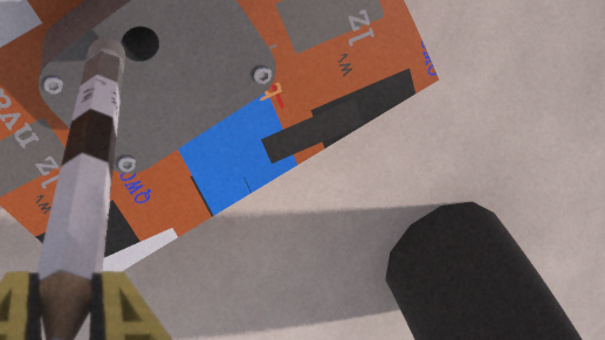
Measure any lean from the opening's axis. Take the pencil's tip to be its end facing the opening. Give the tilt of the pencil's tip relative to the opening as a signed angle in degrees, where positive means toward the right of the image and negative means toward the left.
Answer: +6°

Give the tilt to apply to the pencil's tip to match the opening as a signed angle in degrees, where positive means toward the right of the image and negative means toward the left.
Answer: -6°

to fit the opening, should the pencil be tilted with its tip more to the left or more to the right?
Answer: left

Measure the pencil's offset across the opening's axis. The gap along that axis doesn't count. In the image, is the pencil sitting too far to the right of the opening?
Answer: No

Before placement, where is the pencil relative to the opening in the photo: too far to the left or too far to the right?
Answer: It's too far to the left.
